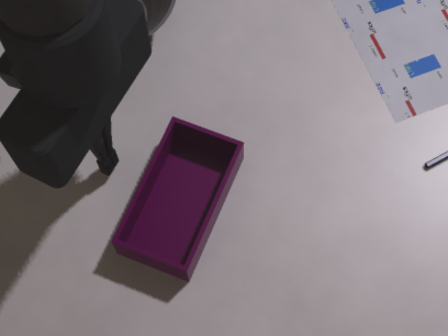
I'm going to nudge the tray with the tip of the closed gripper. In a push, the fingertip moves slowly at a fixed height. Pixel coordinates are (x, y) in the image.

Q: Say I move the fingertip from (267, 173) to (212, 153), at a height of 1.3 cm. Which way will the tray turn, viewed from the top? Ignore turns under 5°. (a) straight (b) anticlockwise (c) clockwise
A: b
